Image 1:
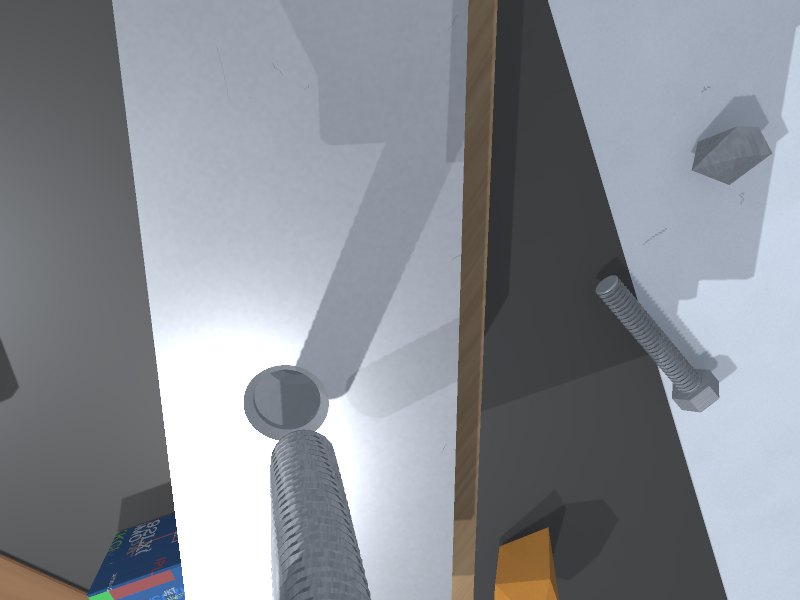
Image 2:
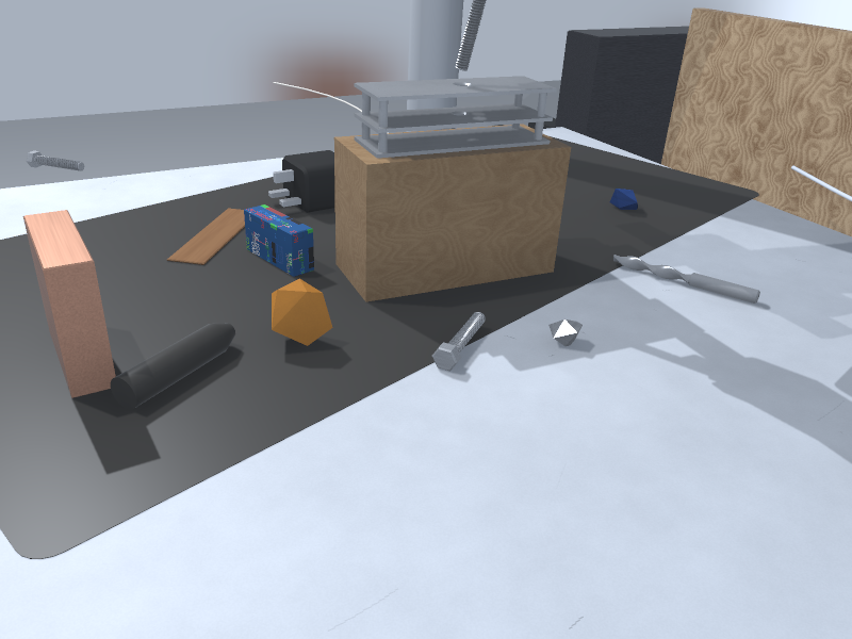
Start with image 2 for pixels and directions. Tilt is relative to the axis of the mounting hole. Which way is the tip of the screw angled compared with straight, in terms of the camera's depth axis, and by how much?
Away from the camera, 1.9°
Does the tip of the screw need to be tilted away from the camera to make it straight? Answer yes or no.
no
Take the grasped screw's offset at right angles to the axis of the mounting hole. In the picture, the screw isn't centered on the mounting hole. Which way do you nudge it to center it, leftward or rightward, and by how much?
Rightward, 1 mm
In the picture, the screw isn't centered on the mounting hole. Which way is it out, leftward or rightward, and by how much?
Leftward, 1 mm
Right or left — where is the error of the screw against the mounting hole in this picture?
Left
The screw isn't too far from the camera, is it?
No, it isn't.
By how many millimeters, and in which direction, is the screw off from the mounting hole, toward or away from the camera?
4 mm toward the camera
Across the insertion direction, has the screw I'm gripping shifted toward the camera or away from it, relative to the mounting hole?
It has shifted toward the camera.
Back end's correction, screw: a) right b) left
b
